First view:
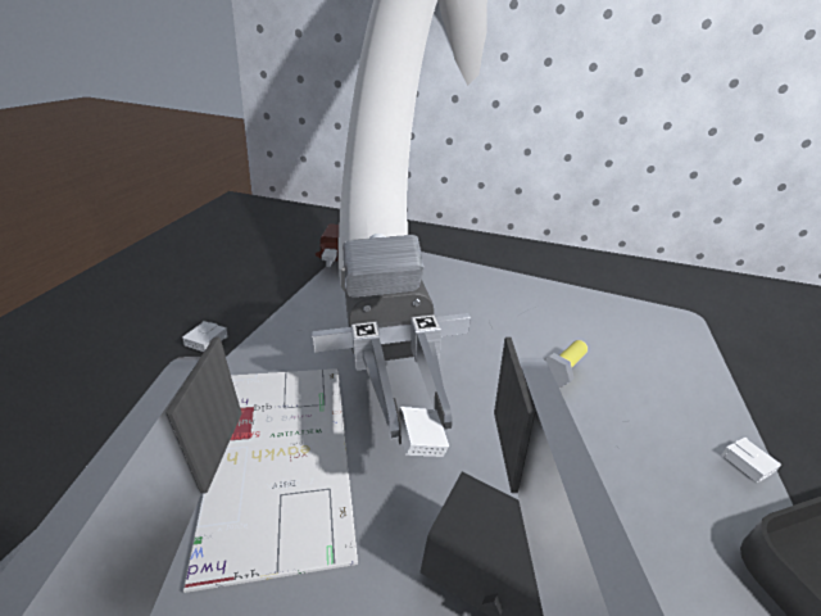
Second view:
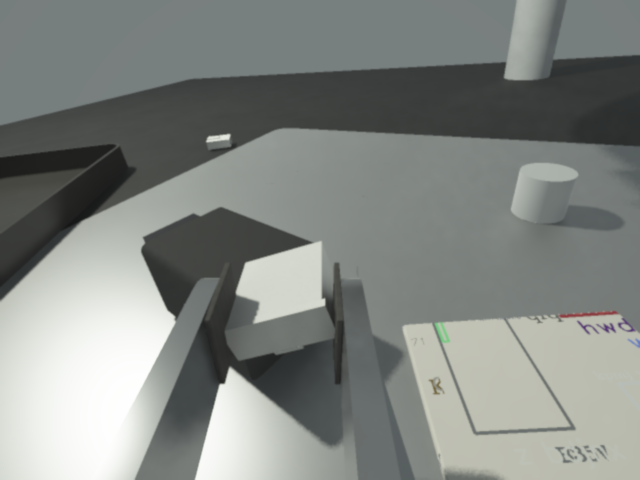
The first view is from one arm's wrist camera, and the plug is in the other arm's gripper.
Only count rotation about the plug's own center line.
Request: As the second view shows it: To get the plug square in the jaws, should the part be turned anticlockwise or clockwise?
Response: clockwise
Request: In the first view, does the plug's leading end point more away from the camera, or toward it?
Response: toward
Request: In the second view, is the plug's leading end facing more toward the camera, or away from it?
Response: away
